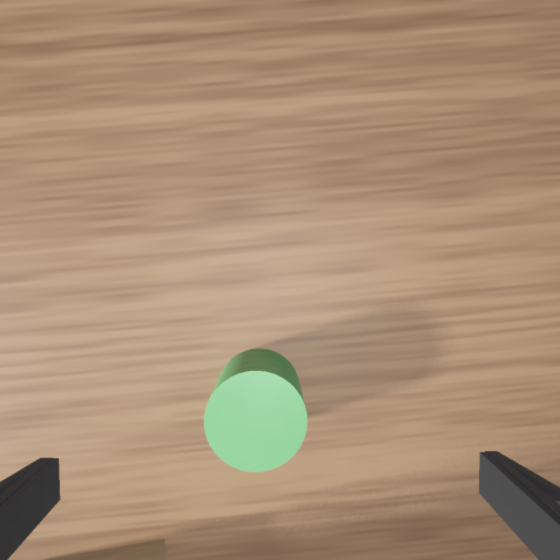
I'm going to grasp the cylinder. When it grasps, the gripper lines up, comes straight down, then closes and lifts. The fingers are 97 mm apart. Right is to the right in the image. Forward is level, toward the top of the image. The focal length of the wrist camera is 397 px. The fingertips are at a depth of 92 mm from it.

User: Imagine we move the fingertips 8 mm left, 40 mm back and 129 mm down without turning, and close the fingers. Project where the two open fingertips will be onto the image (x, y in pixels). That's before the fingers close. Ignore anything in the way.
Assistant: (170, 420) and (343, 418)

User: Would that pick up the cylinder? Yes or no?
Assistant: Yes
